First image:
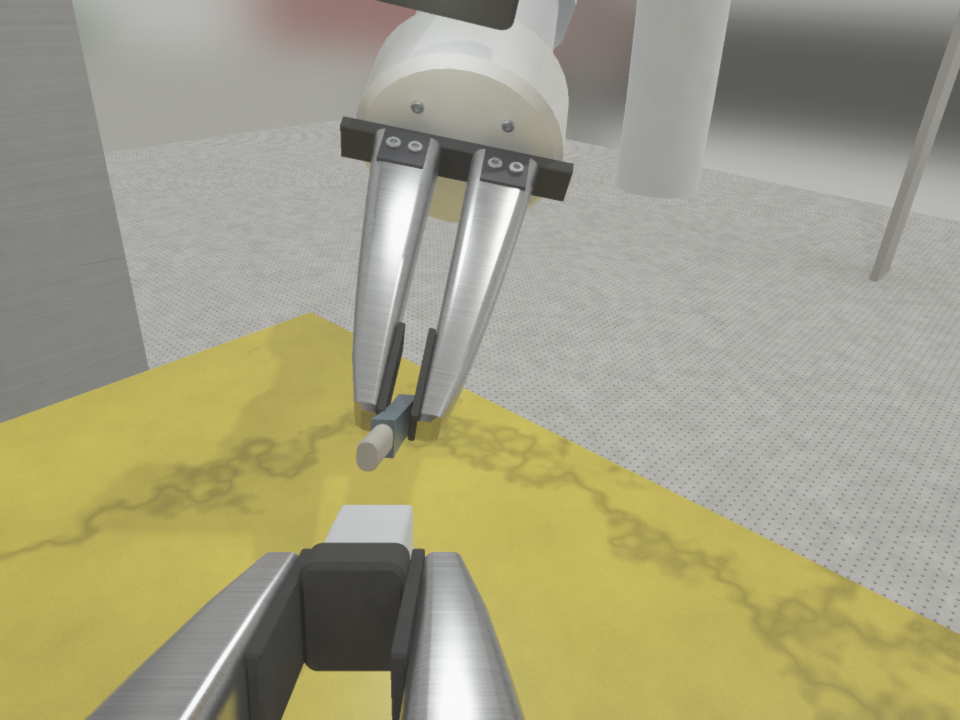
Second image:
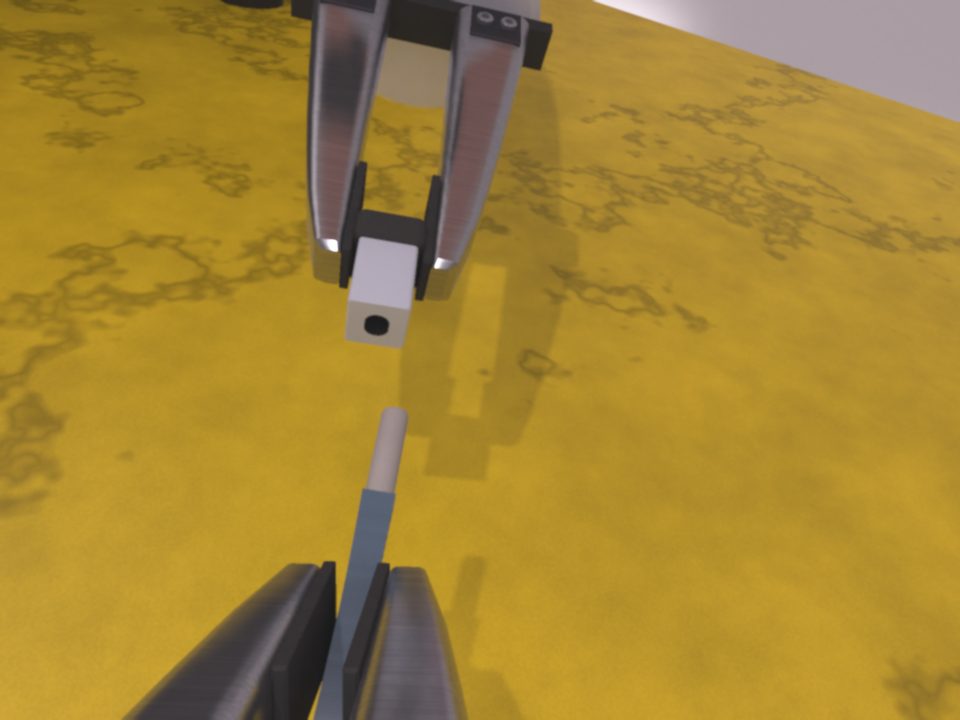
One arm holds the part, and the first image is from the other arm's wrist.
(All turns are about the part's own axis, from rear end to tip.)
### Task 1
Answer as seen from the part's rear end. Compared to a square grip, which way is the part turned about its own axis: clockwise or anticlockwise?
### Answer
Clockwise
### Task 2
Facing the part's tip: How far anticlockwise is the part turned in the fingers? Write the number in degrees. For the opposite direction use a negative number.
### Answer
8
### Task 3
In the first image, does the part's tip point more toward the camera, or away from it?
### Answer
Toward
